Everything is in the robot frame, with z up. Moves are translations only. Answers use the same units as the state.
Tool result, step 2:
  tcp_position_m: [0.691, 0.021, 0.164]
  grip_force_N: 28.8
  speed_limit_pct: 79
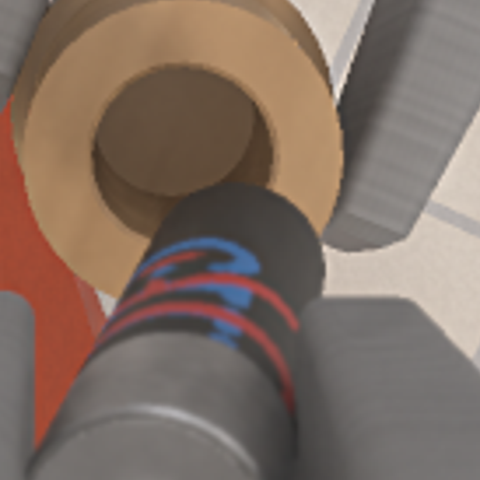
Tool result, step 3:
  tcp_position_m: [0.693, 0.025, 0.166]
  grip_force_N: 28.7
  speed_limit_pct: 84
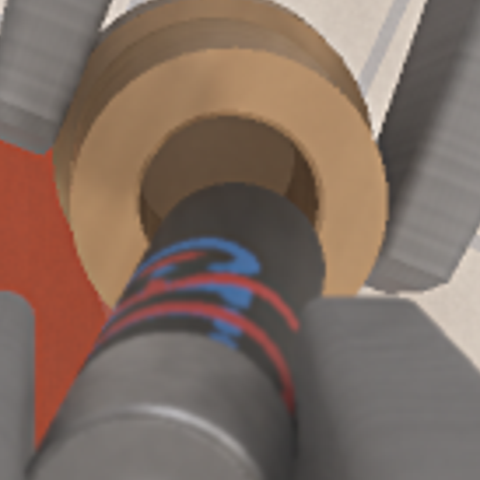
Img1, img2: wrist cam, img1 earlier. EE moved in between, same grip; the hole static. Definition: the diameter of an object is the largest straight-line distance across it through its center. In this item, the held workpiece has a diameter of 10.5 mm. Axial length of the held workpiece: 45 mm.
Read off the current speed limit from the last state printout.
84%
